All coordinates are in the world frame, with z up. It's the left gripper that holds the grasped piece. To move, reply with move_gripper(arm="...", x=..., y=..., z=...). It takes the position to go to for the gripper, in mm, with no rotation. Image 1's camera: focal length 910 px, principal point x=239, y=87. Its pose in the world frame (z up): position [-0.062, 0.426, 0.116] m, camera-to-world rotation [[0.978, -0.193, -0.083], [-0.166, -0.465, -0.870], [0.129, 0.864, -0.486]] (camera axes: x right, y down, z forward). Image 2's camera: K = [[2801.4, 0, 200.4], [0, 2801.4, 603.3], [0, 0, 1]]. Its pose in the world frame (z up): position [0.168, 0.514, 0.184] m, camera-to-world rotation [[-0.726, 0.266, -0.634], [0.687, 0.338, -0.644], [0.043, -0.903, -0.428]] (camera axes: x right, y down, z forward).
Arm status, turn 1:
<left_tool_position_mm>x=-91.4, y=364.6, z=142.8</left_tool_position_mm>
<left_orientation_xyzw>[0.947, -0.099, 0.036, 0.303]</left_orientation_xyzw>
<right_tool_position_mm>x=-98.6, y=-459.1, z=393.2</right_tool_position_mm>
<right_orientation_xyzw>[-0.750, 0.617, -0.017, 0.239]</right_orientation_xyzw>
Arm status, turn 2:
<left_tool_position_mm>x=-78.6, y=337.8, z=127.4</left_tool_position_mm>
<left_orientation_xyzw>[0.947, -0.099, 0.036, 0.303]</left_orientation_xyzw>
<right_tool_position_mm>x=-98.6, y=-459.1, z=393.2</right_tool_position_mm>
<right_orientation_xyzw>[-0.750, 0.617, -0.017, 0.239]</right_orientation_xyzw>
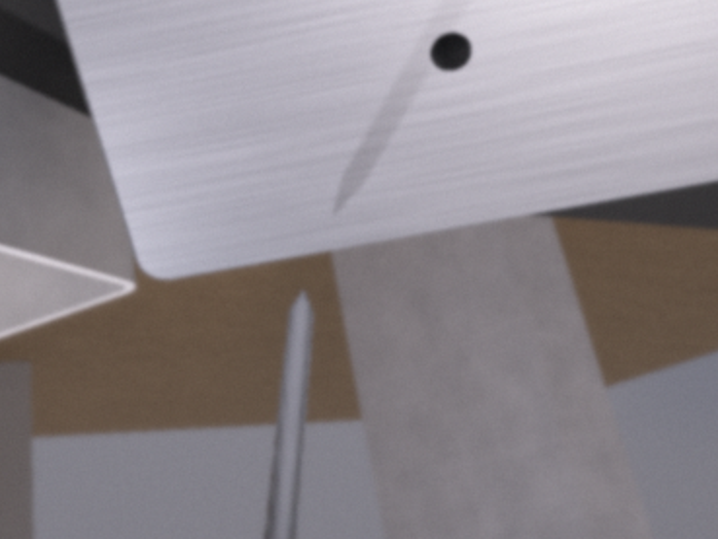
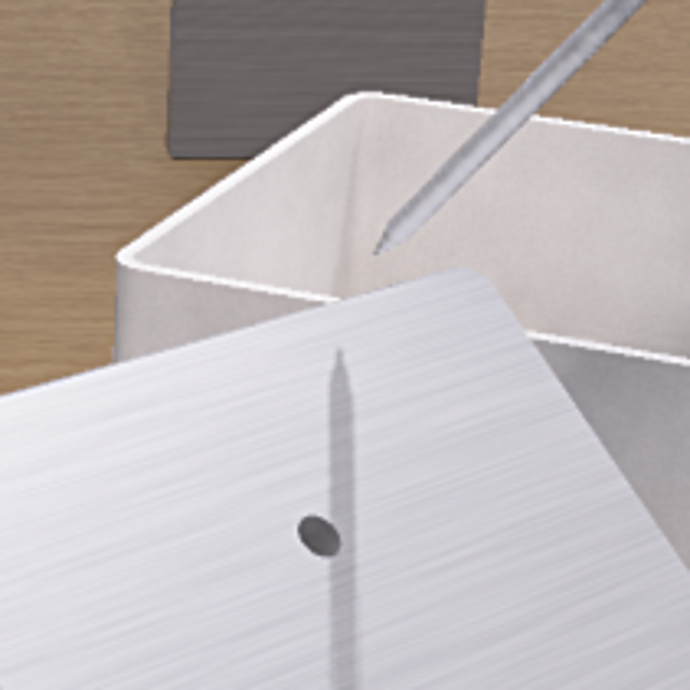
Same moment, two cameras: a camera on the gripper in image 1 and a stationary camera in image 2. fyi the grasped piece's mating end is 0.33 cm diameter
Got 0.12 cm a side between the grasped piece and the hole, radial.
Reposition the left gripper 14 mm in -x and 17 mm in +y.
move_gripper(arm="left", x=-92.6, y=354.8, z=127.4)
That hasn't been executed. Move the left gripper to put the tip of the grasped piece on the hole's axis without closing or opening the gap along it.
move_gripper(arm="left", x=-52.8, y=360.3, z=109.9)
